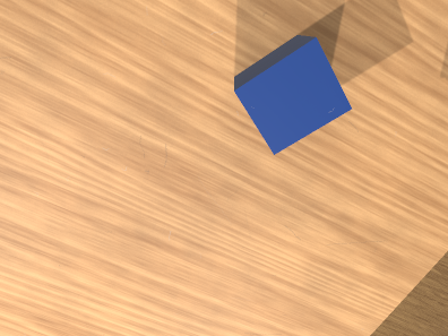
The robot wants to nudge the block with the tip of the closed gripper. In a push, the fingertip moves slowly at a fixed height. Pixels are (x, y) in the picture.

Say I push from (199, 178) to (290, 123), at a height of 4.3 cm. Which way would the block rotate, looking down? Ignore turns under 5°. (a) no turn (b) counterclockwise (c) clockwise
b
